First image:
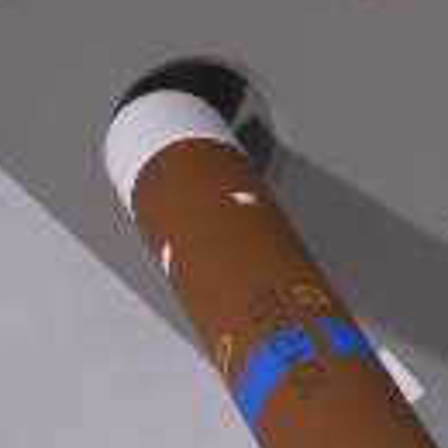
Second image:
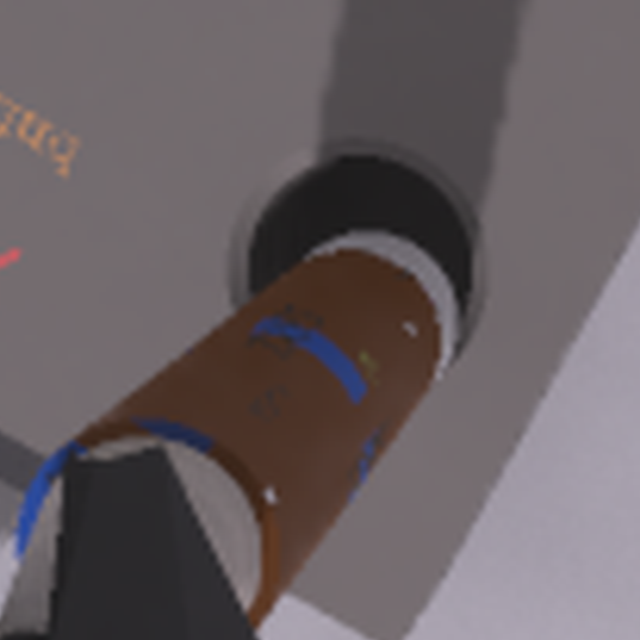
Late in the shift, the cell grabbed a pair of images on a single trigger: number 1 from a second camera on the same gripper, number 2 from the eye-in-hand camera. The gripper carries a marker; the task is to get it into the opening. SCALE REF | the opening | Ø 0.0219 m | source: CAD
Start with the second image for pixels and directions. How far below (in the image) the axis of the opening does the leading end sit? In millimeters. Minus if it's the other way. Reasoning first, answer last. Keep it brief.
Leading end at (371, 319), opening at (356, 270)
Gap along the axis ≈ 0.5 mm
Pushed straight in, it lands at (371, 318)
Its miss has a component of 47.5 px down in the image
Scale that way ≈ 10.45 px/mm
Offset = 47.5 / 10.45 = 4.5 mm
=> 4.5
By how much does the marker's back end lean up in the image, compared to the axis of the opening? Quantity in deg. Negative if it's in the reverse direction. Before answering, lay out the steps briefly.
Leading end at (371, 319)
50 mm back along its center line: (281, 412)
If it were straight, that would be at (273, 384)
The difference has a component of 28.6 px down in the image
At about 12.65 px/mm, that's 28.6 / 12.65 = 2.3 mm
Its back end leans asin(2.3 / 50) = 3° that way, so its leading end points up in the image
=> -3
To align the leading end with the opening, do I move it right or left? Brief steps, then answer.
Leading end at (371, 319), opening at (356, 270)
Gap along the axis ≈ 0.5 mm
Pushed straight in, it lands at (371, 318)
Its miss has a component of 15.4 px right
Scale that way ≈ 10.37 px/mm
Offset = 15.4 / 10.37 = 1.5 mm
=> Left
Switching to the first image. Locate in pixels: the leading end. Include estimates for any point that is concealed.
(167, 149)
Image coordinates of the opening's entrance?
(201, 148)
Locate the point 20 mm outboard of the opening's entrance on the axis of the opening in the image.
(254, 222)
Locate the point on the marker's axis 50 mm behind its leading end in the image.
(289, 352)
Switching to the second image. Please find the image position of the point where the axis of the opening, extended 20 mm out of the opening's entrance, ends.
(321, 290)
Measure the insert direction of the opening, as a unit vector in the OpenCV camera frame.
[0.17, -0.12, 0.98]
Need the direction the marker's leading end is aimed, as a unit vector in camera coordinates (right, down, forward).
[0.16, -0.17, 0.97]
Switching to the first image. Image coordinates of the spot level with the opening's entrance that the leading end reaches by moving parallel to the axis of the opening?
(165, 147)
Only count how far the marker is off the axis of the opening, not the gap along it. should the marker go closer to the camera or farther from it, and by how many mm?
farther from the camera, 2.9 mm
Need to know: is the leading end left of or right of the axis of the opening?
Left
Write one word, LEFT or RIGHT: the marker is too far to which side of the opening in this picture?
LEFT
